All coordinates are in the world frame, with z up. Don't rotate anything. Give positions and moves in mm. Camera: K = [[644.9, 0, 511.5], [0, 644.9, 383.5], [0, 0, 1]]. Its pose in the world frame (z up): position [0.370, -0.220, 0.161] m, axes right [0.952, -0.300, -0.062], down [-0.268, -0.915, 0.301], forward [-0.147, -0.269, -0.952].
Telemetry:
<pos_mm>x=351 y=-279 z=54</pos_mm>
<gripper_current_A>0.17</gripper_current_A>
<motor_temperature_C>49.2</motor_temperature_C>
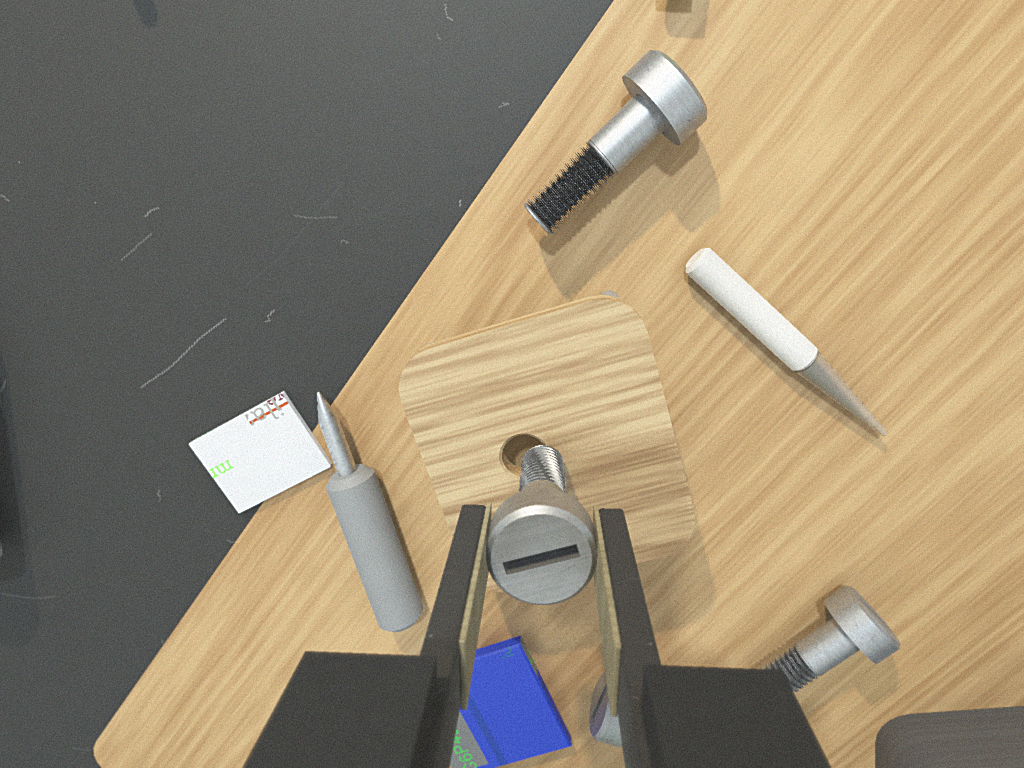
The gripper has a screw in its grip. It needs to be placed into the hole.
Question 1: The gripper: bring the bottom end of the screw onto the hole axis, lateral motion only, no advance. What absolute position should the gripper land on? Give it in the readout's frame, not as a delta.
x=347 y=-277 z=54
